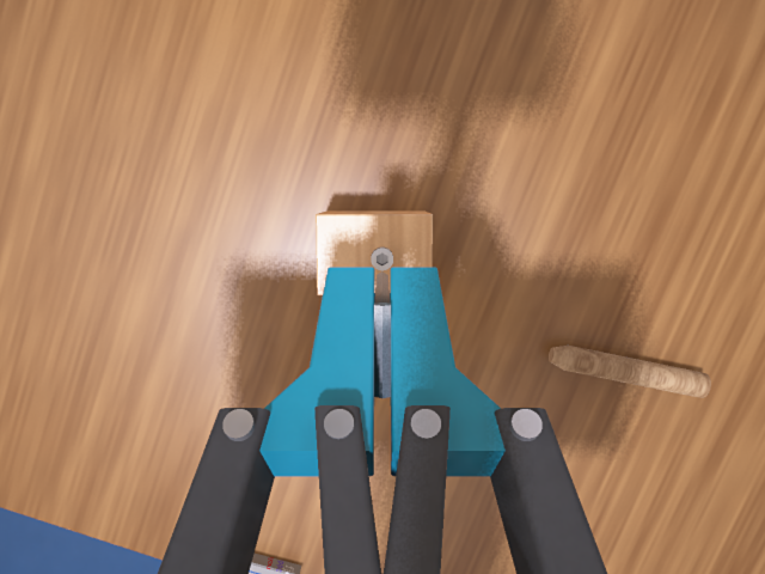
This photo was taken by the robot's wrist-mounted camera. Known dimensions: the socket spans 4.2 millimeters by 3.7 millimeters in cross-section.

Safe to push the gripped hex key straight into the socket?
Yes. It's lined up and straight, so guide it straight in.

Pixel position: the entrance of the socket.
x=382, y=259

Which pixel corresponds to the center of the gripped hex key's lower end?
x=382, y=278

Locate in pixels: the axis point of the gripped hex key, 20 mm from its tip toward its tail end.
x=382, y=291

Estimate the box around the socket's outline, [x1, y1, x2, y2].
[376, 253, 388, 265]

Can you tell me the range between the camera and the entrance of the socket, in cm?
18.2 cm

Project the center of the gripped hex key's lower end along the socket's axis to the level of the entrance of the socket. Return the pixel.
x=382, y=260

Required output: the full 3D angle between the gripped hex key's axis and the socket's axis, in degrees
0.1

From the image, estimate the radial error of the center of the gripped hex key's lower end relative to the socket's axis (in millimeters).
0.2
